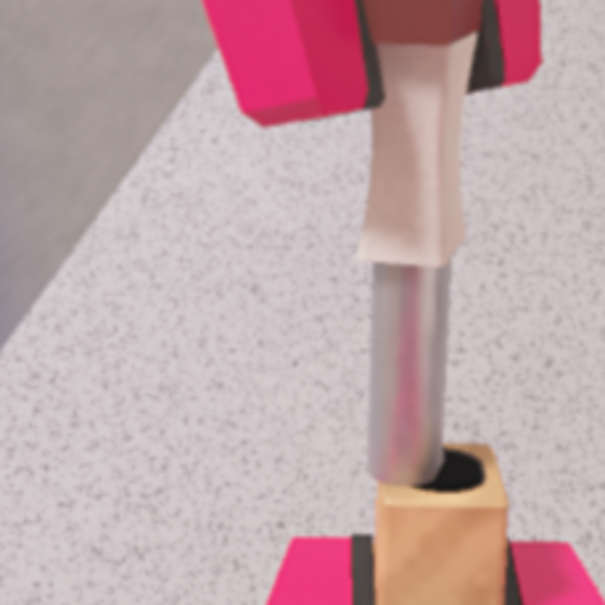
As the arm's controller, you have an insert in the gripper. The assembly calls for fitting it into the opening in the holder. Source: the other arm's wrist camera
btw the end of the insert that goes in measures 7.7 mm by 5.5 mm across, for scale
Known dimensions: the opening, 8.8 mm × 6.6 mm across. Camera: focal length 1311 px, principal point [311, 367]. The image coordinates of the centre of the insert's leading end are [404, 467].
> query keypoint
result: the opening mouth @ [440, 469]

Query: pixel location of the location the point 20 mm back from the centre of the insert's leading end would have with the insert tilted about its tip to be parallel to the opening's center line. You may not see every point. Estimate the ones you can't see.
[414, 218]
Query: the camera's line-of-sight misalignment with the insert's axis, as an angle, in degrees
66
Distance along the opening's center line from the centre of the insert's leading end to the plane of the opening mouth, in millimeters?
0 mm
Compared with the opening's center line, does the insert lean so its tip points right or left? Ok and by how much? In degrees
0°
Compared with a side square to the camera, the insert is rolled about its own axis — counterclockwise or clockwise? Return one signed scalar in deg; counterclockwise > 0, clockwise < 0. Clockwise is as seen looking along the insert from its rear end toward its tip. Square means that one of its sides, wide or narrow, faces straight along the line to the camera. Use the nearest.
-12
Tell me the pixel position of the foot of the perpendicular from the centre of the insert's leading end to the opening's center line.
[440, 467]
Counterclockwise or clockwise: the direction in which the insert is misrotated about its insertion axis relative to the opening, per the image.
clockwise
